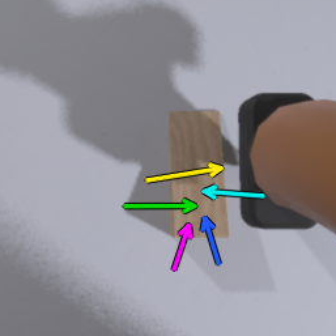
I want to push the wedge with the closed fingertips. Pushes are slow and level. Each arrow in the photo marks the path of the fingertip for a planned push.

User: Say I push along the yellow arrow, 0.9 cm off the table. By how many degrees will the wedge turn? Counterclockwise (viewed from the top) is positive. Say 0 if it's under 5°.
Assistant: -37
